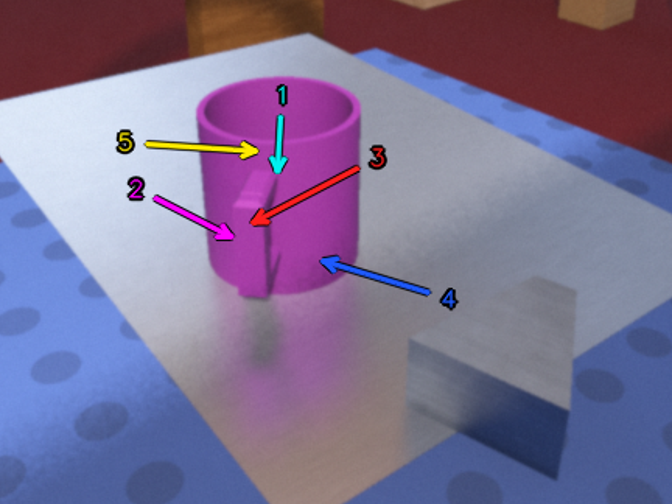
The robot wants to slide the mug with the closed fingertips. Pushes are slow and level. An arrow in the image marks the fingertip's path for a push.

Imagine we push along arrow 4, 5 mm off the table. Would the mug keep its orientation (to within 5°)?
Yes.

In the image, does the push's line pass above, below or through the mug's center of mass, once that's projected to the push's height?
Through it

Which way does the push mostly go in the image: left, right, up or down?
left

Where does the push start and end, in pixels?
From [427, 292] to [323, 261]
